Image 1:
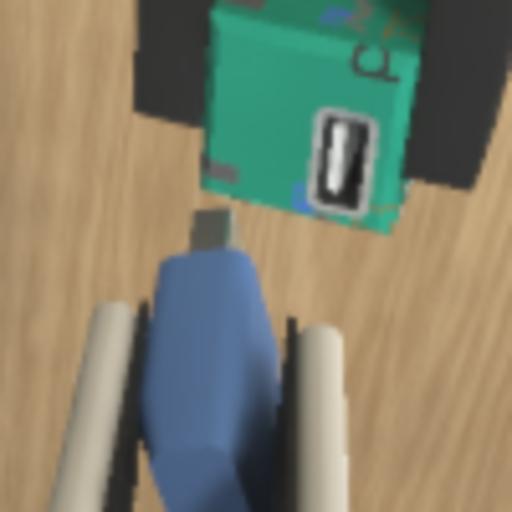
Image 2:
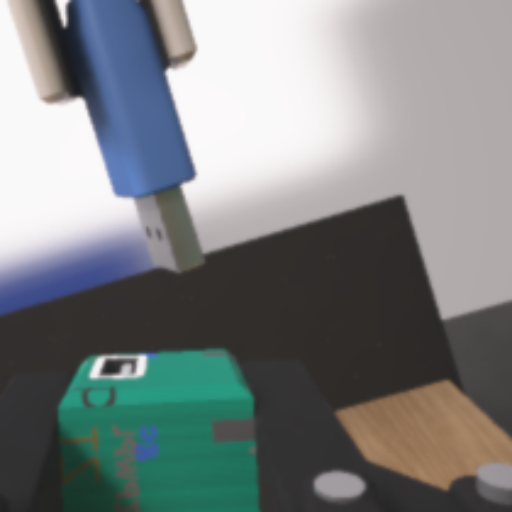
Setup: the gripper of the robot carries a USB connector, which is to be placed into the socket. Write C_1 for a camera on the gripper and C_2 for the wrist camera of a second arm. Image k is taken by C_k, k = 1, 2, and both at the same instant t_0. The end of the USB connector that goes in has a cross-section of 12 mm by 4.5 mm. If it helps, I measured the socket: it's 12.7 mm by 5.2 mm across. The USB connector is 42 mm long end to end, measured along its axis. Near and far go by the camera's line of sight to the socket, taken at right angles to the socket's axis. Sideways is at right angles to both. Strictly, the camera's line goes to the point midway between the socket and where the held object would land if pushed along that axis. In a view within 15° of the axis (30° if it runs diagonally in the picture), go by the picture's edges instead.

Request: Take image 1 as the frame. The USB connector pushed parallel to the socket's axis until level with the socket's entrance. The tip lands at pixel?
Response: (260, 186)
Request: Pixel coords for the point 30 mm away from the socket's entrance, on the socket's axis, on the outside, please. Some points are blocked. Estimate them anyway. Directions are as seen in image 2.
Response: (108, 156)
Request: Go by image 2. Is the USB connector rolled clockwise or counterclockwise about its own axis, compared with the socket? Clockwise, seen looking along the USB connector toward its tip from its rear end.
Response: Counterclockwise
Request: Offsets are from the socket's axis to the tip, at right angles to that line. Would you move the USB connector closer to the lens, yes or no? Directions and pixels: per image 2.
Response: Yes
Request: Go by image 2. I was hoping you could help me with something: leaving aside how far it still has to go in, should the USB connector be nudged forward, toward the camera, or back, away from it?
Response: forward
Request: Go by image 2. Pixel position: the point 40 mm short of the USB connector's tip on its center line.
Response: (97, 5)
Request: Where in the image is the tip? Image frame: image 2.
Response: (178, 264)
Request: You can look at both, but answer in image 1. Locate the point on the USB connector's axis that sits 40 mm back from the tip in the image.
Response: (203, 483)
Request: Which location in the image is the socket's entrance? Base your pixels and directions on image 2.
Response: (119, 366)
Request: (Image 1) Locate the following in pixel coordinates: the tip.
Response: (224, 252)
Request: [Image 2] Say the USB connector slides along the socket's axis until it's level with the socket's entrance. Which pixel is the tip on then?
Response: (183, 354)
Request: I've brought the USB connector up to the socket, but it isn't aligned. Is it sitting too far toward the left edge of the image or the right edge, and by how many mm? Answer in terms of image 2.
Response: The right edge, 9 mm
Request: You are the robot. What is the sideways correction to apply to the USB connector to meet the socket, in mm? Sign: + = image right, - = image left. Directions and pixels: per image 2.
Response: -9 mm
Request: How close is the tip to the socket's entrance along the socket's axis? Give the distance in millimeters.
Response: 14 mm
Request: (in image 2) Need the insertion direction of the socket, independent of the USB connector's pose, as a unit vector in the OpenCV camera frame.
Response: [0.05, 1.00, -0.02]
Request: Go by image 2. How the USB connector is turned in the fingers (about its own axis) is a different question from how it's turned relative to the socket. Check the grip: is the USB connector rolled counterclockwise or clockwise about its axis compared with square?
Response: Counterclockwise
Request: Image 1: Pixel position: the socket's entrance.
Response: (342, 163)
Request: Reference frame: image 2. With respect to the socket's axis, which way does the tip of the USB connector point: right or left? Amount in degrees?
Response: Right, 15°
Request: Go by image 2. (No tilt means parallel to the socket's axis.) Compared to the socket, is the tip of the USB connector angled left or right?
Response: Right.
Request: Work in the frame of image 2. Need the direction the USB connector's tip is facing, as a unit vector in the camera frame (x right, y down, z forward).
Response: [0.30, 0.95, 0.11]
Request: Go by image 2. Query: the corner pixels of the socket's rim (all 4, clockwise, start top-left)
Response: (104, 358), (139, 356), (135, 375), (97, 377)
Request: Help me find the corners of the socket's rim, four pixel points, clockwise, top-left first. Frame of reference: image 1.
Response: (325, 113), (370, 123), (358, 211), (315, 201)
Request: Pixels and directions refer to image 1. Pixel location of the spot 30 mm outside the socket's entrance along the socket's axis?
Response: (268, 323)
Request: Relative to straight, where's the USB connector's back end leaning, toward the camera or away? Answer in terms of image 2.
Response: It's leaning toward the camera.
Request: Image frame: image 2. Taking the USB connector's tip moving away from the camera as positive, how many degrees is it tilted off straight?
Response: 7°
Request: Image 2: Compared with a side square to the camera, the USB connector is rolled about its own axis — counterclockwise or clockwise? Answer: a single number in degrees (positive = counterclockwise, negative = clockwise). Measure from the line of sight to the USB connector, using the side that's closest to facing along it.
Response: 16
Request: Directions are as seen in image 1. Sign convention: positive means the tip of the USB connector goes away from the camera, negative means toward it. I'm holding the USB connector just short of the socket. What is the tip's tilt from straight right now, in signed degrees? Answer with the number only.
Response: 11
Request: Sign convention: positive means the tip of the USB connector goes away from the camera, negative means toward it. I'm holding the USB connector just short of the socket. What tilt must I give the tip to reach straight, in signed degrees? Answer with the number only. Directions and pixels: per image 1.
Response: -11
